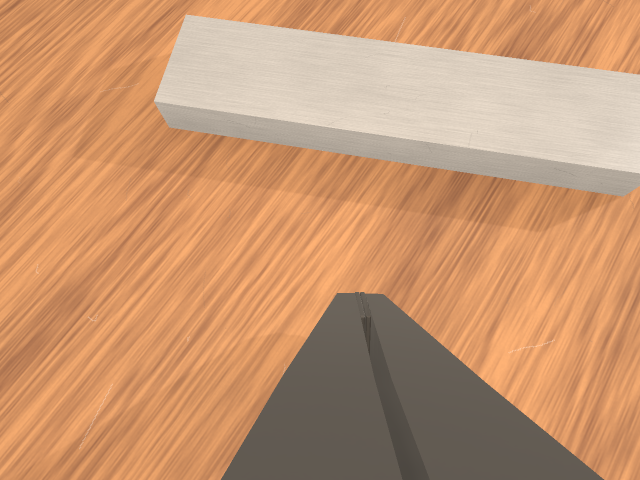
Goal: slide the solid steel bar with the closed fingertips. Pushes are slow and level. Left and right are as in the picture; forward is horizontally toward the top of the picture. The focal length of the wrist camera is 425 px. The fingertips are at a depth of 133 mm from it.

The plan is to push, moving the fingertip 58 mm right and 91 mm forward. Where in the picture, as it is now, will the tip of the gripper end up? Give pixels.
(504, 79)

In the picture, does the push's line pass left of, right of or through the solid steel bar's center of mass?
Right of it

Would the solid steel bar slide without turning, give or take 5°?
No.

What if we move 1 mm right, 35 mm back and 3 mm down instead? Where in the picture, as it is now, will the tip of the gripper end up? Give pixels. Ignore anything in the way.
(365, 442)

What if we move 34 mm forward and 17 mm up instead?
(359, 195)
